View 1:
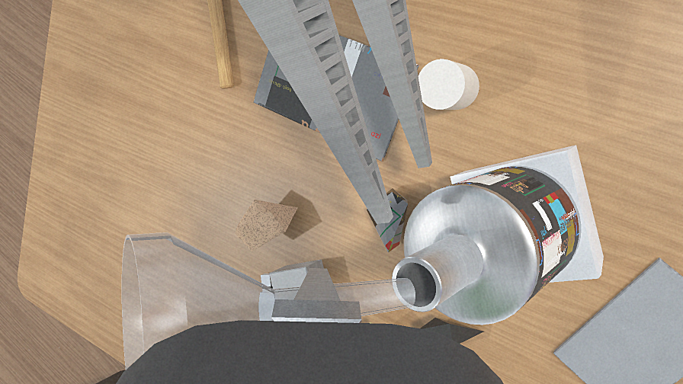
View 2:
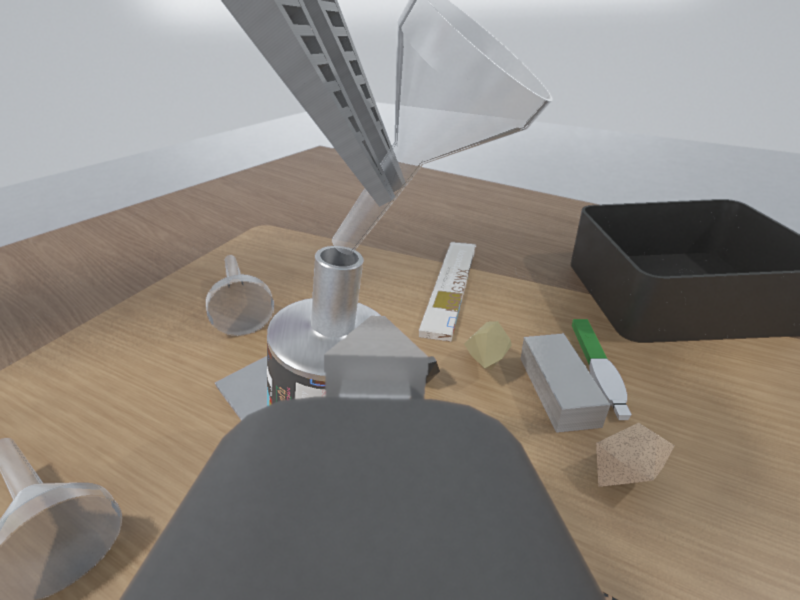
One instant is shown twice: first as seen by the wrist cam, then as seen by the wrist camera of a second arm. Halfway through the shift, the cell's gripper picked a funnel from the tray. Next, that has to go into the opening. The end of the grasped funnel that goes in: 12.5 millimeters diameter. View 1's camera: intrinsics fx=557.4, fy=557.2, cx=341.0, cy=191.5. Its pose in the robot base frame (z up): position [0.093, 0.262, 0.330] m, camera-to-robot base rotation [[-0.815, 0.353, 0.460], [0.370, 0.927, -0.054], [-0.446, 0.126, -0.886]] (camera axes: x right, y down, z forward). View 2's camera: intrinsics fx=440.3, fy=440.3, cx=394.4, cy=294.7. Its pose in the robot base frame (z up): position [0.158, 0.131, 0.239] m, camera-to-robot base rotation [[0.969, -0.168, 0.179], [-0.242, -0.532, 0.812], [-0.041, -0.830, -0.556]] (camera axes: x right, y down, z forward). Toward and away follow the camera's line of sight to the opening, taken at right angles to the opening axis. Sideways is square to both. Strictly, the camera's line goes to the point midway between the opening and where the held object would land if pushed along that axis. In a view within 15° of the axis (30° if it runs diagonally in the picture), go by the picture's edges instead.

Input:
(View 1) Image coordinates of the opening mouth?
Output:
(415, 284)
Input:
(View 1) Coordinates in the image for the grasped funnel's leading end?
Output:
(407, 292)
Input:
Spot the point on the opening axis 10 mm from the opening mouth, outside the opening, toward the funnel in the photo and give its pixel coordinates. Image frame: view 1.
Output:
(400, 293)
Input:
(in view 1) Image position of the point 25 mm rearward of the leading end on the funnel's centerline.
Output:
(341, 301)
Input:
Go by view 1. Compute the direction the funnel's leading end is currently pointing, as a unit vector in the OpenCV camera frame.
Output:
[0.89, -0.03, 0.45]
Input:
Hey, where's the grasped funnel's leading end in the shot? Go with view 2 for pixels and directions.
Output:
(343, 245)
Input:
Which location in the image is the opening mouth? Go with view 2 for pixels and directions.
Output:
(339, 256)
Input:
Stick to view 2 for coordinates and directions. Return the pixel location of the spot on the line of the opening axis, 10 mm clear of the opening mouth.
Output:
(341, 234)
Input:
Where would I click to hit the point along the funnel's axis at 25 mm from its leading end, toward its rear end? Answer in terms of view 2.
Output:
(375, 200)
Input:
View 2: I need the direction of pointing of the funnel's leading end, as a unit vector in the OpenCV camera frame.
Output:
[-0.55, 0.60, 0.58]
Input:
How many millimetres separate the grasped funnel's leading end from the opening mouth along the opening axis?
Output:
4.7 mm
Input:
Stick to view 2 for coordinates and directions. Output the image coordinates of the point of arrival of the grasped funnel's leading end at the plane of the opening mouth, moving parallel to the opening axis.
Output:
(342, 255)
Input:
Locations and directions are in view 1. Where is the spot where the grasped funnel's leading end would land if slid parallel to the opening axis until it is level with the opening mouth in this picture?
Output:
(414, 288)
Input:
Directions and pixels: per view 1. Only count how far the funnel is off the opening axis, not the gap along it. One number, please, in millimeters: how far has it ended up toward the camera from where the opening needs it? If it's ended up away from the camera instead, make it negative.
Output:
-1.4 mm
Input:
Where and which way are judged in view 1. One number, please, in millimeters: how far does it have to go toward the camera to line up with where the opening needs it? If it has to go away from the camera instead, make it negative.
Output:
+1.4 mm
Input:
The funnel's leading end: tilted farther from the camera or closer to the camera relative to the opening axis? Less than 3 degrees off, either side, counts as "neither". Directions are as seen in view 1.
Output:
Closer
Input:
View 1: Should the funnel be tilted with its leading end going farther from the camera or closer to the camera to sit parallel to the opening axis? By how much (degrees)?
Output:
18.6 degrees farther
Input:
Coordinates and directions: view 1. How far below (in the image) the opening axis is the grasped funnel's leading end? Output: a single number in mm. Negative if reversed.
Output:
0.9
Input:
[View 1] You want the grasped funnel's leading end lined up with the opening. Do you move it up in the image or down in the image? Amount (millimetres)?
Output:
0.9 mm up
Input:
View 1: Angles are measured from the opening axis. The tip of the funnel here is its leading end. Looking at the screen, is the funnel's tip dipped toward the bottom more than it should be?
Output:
Yes
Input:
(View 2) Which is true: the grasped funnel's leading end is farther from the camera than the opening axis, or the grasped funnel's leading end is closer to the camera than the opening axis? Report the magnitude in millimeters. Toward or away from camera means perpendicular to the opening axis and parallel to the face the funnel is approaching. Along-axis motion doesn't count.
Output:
1.3 mm farther
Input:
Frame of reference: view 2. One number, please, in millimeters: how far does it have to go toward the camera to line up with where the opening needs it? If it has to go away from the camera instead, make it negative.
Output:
+1.3 mm
